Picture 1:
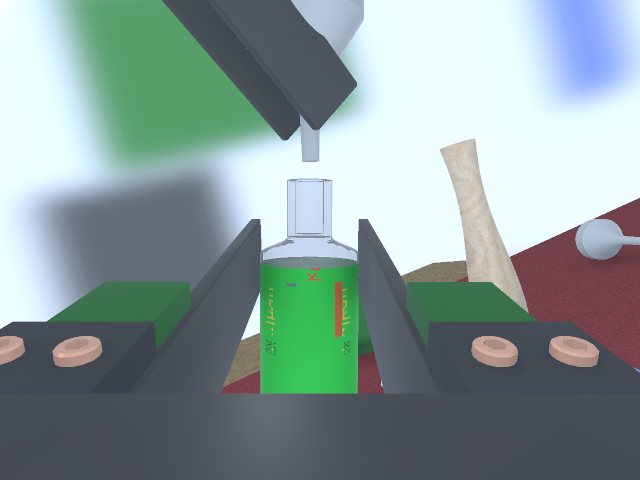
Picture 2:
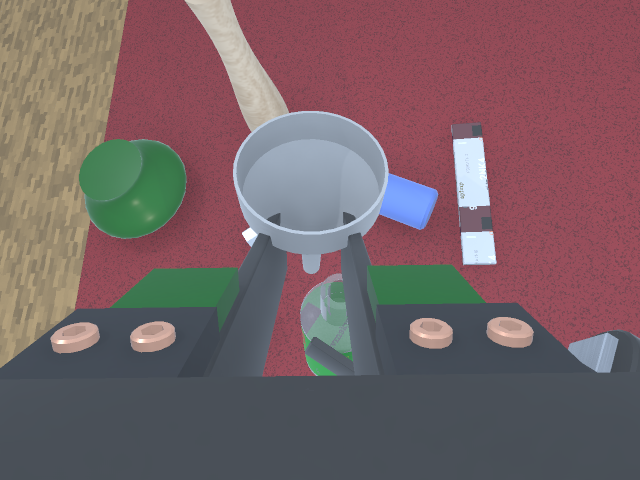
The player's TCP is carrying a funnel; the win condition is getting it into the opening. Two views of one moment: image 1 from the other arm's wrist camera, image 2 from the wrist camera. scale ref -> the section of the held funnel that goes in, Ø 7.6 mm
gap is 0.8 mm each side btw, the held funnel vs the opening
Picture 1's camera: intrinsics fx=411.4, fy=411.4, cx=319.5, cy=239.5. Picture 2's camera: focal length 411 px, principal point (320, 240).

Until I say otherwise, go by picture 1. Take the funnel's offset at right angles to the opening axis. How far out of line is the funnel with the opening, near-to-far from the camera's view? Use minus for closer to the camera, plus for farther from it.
+12.4 mm
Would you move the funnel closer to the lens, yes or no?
Yes
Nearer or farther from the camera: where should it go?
nearer
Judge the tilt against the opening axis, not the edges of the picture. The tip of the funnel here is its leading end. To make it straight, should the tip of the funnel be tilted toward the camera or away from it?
The tip should be tilted 2° toward the camera.
